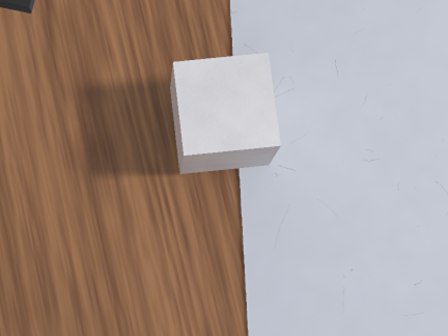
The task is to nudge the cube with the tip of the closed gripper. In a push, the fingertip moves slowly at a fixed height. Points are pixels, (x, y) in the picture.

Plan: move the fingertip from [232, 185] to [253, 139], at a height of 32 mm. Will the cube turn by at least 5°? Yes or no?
Yes
